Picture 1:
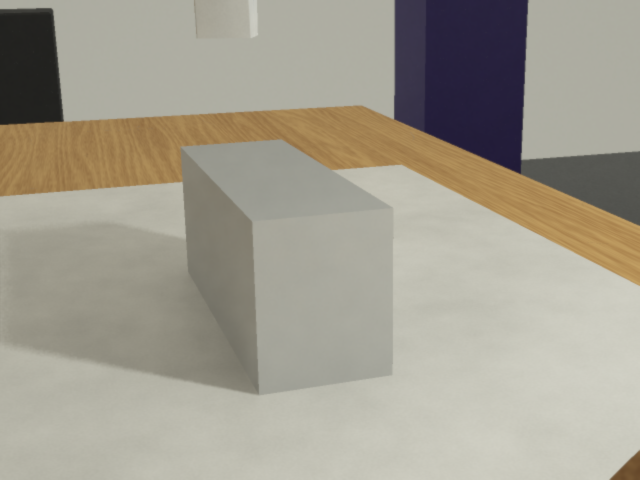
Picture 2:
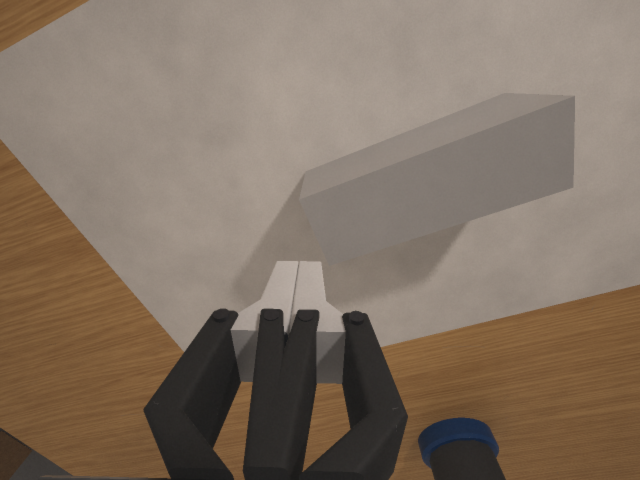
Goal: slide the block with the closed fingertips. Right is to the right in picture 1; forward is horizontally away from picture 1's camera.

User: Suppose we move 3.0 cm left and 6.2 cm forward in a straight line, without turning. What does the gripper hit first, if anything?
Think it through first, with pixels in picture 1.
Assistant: Path of the gripper's tip: (227, 36) to (179, 29)
Height above the table: 10.2 cm to 10.2 cm
Nothing is in the way.
Answer: Nothing
